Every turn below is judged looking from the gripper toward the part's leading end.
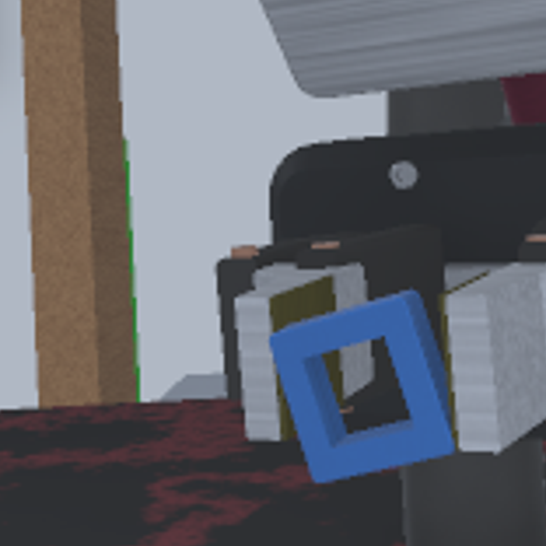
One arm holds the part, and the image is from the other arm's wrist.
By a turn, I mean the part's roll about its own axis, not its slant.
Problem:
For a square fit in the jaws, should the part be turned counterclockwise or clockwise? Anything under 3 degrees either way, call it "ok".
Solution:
Counterclockwise
